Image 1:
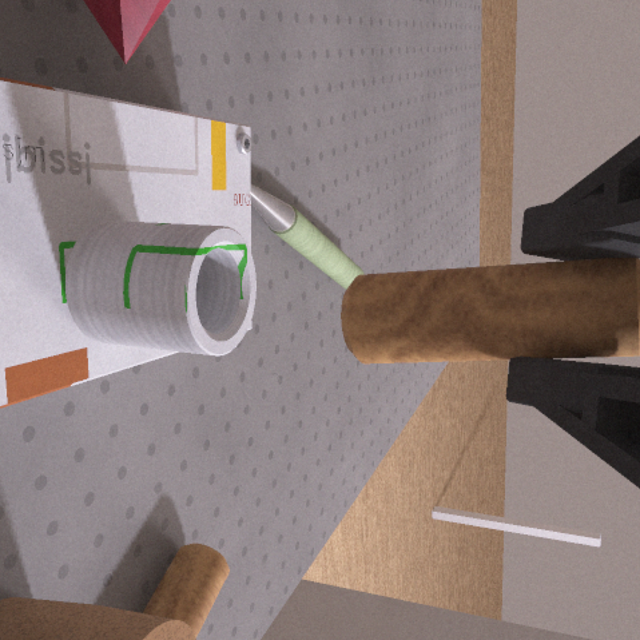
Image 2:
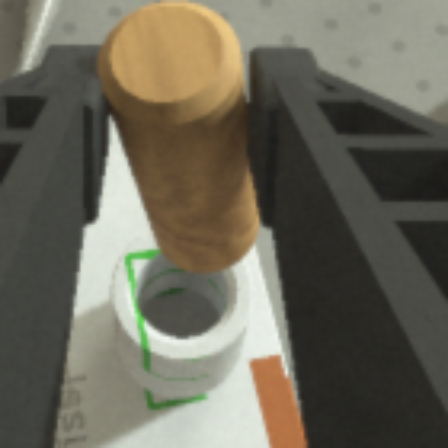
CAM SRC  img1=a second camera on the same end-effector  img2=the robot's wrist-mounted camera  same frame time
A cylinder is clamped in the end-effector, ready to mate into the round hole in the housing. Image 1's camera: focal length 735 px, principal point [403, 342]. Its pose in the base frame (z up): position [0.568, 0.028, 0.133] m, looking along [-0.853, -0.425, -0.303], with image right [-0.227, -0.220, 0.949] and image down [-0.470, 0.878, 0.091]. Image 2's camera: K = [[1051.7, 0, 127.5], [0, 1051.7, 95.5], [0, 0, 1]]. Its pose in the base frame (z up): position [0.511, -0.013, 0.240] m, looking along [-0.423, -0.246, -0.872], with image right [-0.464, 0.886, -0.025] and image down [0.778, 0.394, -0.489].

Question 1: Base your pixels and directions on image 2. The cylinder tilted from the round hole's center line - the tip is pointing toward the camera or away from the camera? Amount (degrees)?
0.9° away
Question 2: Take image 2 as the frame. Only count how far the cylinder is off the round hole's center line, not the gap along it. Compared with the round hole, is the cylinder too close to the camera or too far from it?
Too far
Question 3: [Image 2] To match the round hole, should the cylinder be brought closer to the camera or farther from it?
Closer
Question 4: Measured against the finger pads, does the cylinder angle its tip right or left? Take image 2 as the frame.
Right
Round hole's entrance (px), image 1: [224, 291]
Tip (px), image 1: [354, 319]
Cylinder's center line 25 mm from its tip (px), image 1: [479, 313]
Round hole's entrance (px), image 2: [182, 289]
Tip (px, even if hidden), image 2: [206, 226]
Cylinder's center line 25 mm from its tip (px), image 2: [191, 161]
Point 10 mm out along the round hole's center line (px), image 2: [183, 271]
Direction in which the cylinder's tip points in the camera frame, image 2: [0.15, 0.48, 0.86]
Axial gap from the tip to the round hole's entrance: 28.7 mm
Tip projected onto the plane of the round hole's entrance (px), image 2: [200, 285]
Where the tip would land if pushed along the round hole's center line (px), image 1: [225, 308]
